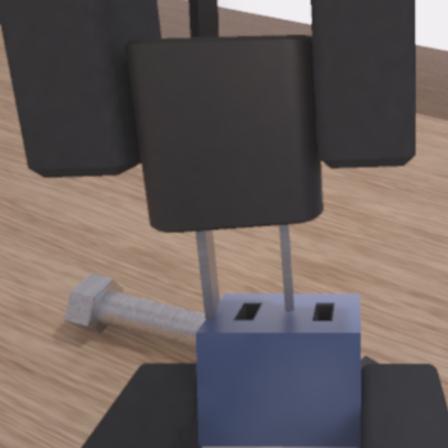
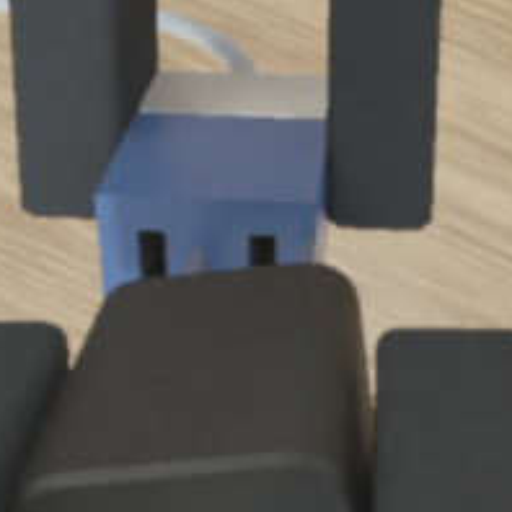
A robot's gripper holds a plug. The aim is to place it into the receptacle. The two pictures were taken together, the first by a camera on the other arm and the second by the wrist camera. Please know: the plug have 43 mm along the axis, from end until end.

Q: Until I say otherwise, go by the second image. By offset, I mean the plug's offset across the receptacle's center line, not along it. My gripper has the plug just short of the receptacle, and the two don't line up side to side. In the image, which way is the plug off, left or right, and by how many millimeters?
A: Right, 5.6 mm

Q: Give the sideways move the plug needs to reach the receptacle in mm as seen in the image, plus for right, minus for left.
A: -5.6 mm

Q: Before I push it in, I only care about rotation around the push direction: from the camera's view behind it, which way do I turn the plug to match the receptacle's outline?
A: Clockwise

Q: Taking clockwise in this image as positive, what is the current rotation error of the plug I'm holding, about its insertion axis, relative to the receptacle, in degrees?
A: -7°

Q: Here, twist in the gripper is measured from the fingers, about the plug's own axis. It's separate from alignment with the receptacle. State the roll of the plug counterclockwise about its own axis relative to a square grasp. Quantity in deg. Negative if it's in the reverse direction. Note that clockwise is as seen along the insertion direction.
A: 7

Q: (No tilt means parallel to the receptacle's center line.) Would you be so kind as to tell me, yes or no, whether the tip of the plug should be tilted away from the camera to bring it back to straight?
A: No

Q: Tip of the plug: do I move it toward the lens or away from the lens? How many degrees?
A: Toward the lens, 8°
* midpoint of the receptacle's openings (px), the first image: [286, 311]
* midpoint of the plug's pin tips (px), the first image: [251, 306]
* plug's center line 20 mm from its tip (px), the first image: [241, 192]
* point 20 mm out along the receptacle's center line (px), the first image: [285, 193]
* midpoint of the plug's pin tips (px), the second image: [257, 268]
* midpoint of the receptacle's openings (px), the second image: [208, 262]
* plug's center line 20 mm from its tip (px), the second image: [233, 382]
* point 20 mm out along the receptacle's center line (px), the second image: [167, 397]
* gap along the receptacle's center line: 0.0008 m
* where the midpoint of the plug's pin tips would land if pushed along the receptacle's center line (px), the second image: [258, 263]
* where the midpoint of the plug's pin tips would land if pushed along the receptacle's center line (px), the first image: [251, 311]

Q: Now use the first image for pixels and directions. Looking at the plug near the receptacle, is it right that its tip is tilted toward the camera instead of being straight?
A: No

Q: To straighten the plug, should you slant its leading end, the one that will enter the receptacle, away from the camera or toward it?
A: toward
